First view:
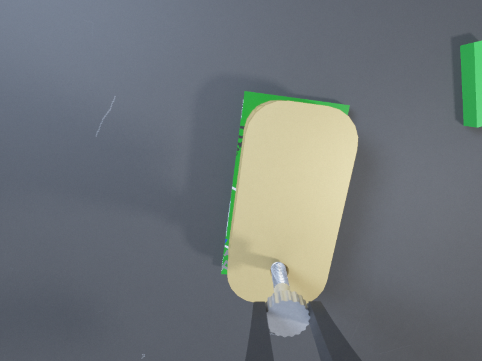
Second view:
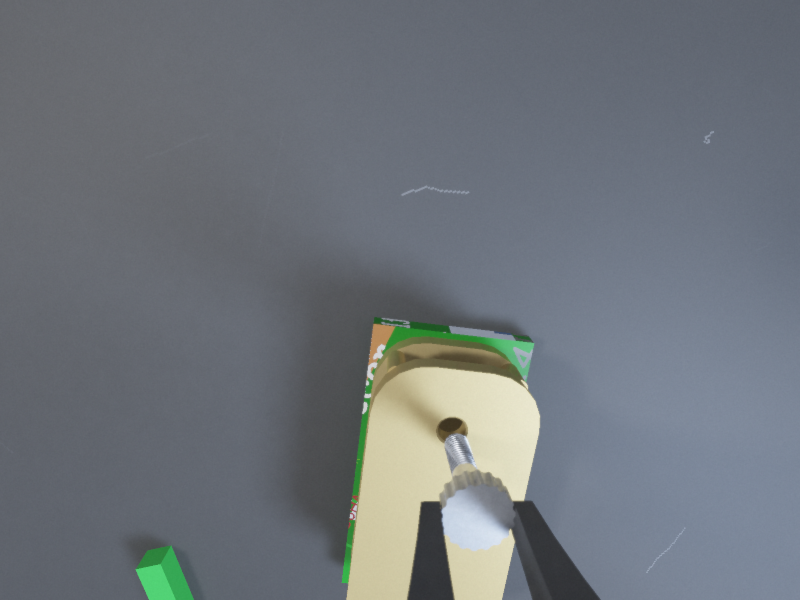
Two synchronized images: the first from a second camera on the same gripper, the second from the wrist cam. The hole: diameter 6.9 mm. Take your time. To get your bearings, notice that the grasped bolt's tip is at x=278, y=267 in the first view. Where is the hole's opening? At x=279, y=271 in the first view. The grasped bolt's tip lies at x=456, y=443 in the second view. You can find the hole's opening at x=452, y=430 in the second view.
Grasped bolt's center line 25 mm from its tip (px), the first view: x=285, y=311
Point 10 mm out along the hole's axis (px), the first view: x=282, y=285
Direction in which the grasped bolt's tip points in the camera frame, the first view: [0.01, -0.30, 0.95]
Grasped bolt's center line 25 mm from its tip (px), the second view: x=475, y=506
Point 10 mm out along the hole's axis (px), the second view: x=457, y=453
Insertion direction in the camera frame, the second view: [-0.02, -0.26, 0.97]
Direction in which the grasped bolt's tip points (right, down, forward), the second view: [-0.04, -0.22, 0.97]
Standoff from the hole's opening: 1.6 mm
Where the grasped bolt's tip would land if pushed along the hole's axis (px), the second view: x=455, y=440
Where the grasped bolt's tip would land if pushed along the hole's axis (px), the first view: x=277, y=265
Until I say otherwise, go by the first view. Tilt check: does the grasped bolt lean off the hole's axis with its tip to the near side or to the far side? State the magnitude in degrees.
Near side, 1.9°
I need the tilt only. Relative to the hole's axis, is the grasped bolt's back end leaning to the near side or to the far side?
Far side
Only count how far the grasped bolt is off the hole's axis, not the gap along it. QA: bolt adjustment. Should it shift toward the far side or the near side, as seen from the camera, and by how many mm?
Far side, 2.7 mm
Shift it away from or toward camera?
Away
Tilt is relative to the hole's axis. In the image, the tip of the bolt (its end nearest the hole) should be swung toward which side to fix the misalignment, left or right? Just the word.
left
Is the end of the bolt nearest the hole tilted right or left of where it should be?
right
